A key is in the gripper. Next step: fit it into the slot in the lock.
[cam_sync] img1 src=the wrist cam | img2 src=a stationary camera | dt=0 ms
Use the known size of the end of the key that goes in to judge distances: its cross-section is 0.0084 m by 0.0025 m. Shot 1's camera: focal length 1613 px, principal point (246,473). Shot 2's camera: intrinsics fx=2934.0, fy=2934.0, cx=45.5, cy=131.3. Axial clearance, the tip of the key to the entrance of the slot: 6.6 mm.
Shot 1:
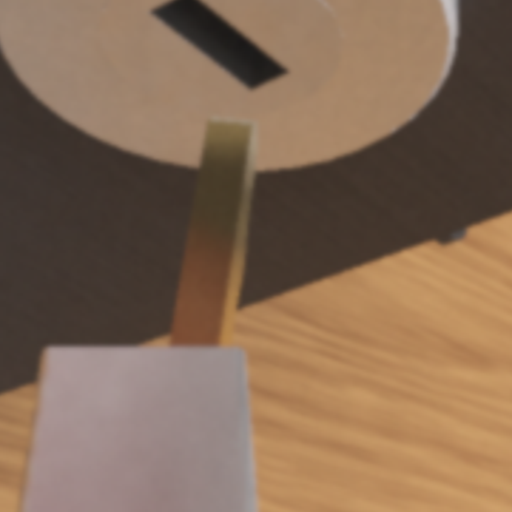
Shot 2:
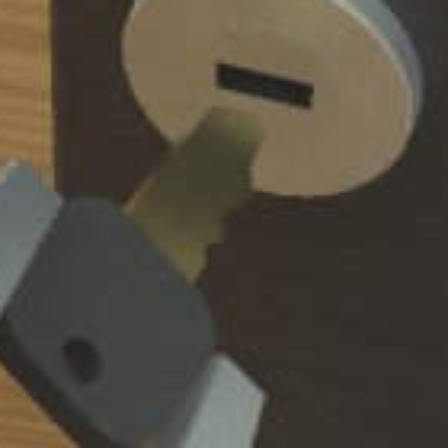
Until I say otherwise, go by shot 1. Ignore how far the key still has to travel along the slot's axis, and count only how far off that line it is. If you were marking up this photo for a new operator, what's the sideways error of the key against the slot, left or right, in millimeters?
Right, 1.4 mm

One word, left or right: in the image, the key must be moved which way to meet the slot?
left

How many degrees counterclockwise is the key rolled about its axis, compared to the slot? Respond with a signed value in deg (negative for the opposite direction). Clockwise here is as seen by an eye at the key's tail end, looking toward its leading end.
-41

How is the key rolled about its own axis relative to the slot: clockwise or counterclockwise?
Clockwise

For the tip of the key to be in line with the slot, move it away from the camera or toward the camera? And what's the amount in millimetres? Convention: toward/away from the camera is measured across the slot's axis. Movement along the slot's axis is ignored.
Away, 0.3 mm

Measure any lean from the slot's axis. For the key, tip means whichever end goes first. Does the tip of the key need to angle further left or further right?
Further left

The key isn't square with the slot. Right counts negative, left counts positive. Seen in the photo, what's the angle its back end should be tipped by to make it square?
-3°

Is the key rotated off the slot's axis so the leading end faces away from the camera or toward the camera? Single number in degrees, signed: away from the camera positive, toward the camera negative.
7
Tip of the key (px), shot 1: (236,134)
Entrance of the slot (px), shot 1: (221,42)
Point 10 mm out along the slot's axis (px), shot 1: (207,185)
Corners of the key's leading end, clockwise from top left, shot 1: (214,116), (257,120), (257,151), (214,147)
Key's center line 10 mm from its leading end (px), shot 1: (214,271)
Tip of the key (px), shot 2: (249,125)
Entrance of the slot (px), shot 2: (264,85)
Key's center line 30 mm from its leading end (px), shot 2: (91,336)
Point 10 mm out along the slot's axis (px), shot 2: (228,158)
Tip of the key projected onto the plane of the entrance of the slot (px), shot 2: (272,78)
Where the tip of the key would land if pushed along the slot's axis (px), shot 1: (244,41)
